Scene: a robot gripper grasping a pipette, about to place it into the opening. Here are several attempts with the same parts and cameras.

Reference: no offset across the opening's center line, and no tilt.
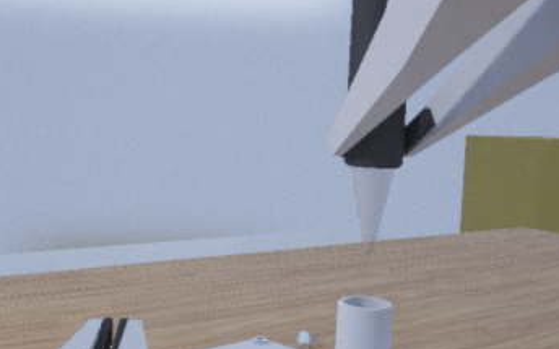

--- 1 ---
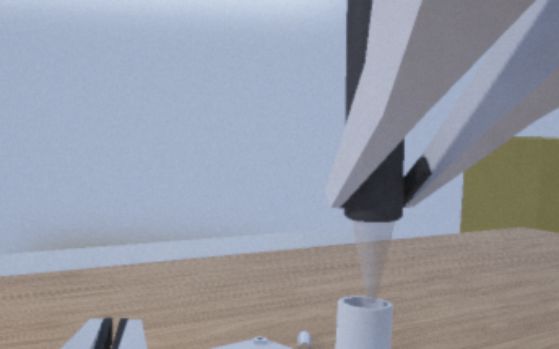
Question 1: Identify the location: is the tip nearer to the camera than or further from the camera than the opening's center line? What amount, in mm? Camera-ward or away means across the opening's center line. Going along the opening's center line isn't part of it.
0 mm
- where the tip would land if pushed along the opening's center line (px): [371, 302]
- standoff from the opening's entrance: 0 mm

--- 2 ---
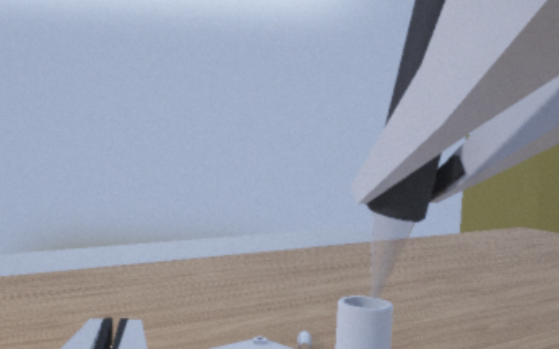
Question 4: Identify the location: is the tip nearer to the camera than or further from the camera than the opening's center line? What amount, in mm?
nearer, 4 mm
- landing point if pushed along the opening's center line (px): [373, 306]
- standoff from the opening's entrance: 3 mm

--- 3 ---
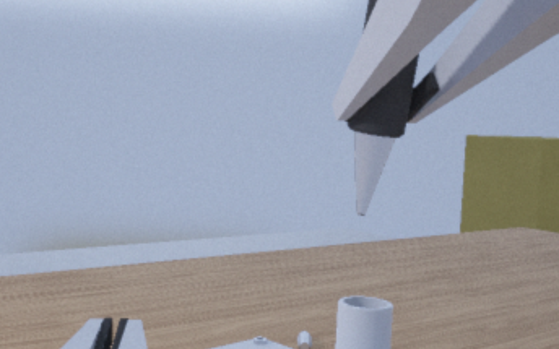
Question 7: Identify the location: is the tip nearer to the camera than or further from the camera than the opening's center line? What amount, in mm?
further, 6 mm
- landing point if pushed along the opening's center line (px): [355, 297]
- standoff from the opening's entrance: 24 mm

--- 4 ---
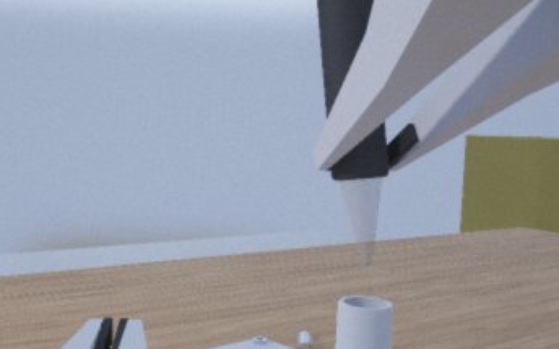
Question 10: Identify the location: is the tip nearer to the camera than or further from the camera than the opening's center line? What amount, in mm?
0 mm
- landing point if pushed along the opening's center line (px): [365, 302]
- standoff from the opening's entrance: 11 mm

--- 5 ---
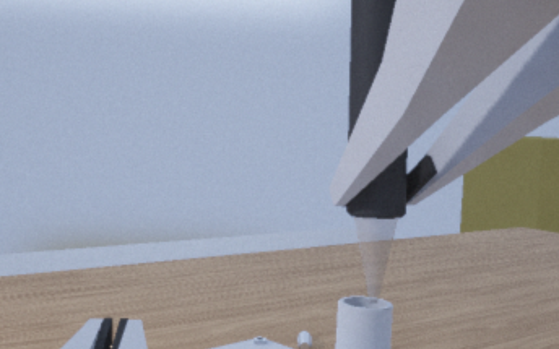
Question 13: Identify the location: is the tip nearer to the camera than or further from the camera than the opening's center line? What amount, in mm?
nearer, 3 mm
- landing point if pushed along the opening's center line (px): [373, 306]
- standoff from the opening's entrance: 1 mm

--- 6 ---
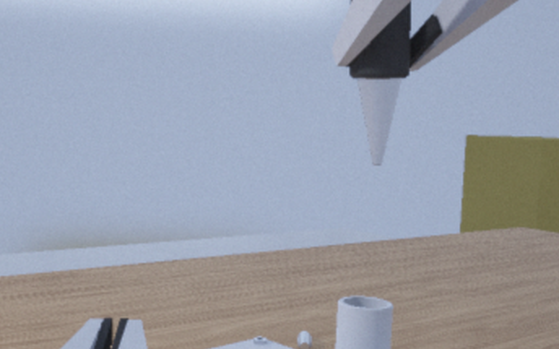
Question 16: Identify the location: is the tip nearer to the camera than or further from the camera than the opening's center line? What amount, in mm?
nearer, 2 mm
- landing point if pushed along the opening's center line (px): [369, 304]
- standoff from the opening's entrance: 39 mm
